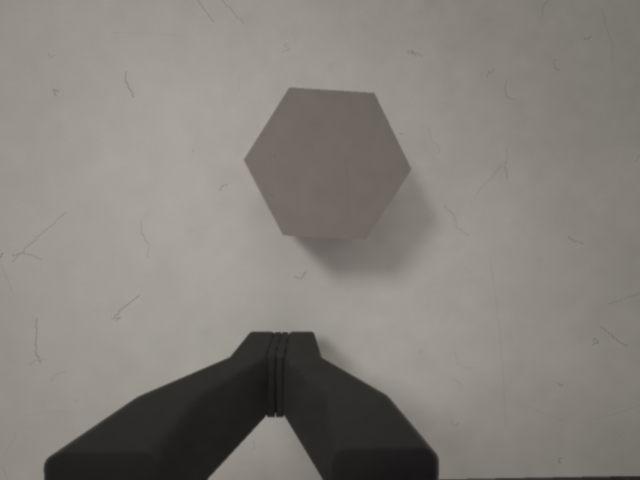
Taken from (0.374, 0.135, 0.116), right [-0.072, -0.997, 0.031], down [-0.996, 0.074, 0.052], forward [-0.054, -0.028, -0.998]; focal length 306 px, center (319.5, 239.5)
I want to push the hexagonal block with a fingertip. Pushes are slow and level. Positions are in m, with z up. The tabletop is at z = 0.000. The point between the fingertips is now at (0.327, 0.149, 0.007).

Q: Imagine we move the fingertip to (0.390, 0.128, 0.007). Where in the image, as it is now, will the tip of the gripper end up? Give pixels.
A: (325, 177)

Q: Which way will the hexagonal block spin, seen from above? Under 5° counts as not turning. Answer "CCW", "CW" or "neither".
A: neither
